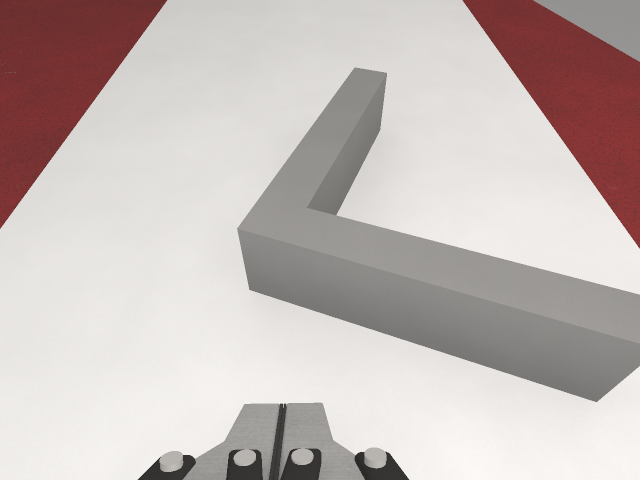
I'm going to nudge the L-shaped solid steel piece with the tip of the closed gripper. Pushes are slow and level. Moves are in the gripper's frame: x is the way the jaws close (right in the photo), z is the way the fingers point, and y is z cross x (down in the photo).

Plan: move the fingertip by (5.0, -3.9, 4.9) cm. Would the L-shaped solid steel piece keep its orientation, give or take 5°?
No

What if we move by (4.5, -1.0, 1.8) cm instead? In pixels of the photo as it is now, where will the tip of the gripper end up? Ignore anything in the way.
(429, 371)

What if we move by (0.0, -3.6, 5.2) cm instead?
(291, 271)
